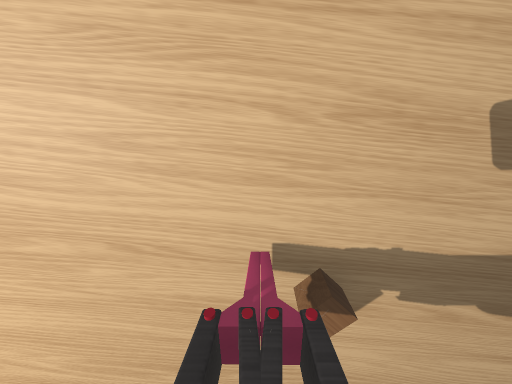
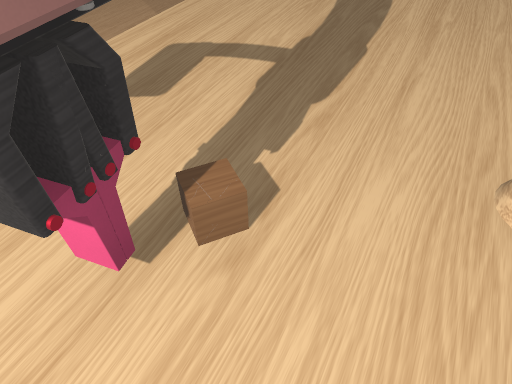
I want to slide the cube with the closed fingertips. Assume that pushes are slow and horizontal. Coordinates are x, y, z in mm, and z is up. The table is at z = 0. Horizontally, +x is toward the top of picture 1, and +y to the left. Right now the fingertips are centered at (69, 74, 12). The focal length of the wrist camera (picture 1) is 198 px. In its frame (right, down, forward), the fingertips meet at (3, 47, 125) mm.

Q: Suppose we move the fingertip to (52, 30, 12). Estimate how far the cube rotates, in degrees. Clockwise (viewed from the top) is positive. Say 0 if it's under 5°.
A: 36

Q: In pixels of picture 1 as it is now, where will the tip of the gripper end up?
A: (328, 288)

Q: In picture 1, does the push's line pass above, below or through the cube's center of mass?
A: Above it

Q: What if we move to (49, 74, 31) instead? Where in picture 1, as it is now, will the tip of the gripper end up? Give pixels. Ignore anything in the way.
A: (260, 317)

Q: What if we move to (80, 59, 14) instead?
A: (286, 253)

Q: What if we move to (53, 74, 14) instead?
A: (259, 288)
